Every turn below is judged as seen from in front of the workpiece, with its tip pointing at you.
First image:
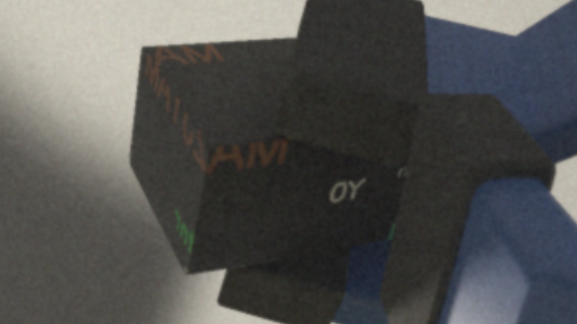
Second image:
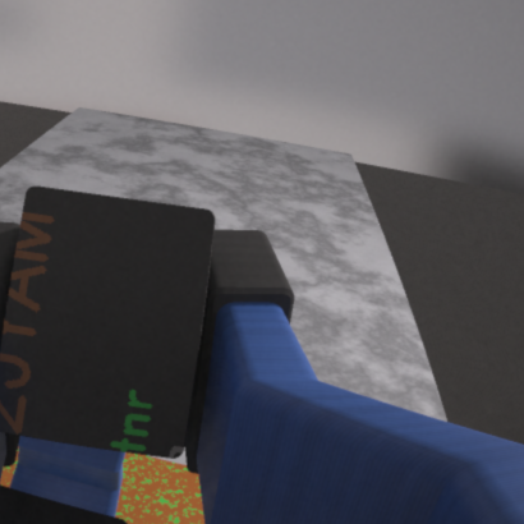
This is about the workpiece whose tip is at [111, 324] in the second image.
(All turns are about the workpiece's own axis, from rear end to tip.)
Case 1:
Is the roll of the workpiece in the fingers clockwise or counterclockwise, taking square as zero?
counterclockwise
